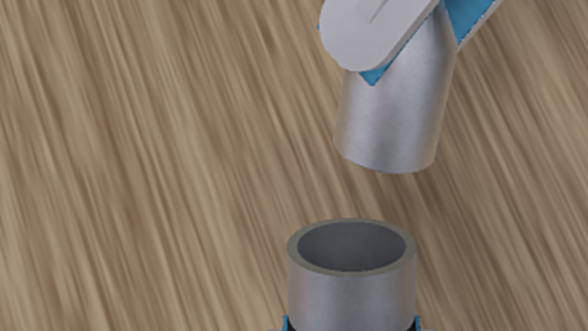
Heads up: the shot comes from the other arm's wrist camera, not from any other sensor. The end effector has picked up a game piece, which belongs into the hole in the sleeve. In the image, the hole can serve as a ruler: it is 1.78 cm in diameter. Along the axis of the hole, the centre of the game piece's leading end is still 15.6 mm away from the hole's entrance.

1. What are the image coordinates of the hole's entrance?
(351, 245)

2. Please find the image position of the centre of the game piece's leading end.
(383, 150)

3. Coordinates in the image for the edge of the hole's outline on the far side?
(352, 221)

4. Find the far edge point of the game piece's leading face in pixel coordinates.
(383, 129)

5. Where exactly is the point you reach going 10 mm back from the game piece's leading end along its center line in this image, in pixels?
(393, 93)

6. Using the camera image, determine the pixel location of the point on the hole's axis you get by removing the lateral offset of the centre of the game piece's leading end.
(351, 155)

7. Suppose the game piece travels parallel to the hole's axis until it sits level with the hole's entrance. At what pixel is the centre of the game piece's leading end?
(382, 238)

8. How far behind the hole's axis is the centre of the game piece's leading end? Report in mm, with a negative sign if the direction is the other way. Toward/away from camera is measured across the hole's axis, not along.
+3

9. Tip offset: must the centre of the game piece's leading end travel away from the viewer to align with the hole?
No

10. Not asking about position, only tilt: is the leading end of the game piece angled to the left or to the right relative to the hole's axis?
Left

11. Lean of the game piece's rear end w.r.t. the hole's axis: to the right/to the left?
Right

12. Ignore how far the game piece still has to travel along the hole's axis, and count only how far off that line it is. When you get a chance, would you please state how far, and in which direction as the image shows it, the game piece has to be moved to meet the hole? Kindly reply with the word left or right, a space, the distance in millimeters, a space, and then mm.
left 5 mm

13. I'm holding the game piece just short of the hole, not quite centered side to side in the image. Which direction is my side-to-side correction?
Leftward.

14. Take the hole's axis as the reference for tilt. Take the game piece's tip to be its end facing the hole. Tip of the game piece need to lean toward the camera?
Yes

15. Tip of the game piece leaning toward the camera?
No
